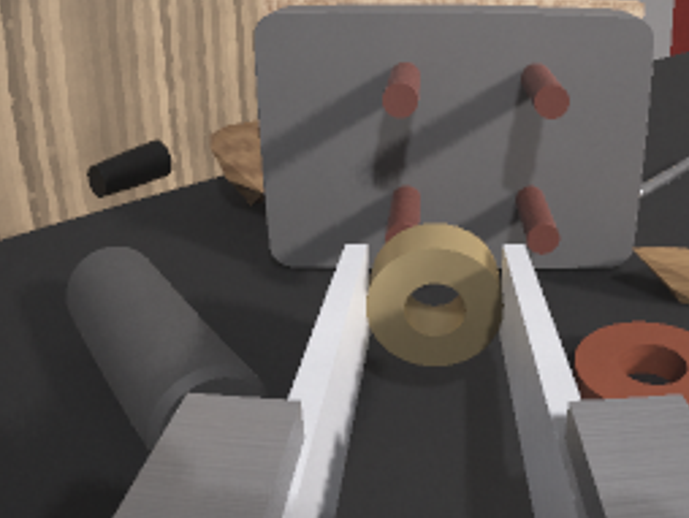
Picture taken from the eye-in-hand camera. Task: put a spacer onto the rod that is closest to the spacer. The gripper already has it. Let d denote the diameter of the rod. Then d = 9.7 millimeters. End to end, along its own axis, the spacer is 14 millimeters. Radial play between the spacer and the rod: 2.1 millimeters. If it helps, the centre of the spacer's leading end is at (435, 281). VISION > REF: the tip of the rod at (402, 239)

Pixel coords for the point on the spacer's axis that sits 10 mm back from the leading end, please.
(434, 302)

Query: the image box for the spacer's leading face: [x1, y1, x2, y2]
[371, 223, 498, 334]

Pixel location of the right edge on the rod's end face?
(418, 240)

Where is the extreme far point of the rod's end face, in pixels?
(401, 254)

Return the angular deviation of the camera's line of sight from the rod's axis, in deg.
26°

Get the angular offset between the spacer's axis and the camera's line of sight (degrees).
29°

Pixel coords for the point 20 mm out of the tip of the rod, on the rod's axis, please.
(398, 272)

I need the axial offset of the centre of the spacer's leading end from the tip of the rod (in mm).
31.8 mm

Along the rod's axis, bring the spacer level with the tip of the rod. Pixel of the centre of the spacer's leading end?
(435, 227)

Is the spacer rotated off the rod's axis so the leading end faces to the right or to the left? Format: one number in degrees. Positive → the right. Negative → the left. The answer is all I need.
0

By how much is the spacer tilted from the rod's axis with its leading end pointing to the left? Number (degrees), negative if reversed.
0

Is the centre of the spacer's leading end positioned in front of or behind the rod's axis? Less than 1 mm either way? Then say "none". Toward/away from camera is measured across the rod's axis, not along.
in front

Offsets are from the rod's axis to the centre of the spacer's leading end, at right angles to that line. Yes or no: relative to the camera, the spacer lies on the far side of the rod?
No
